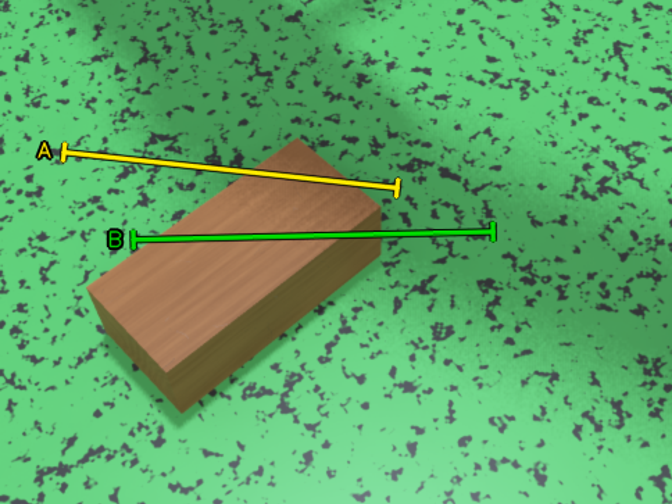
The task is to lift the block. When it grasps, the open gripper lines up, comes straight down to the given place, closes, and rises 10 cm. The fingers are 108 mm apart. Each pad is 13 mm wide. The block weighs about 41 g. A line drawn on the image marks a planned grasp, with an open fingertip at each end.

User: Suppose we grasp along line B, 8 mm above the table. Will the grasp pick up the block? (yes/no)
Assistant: yes
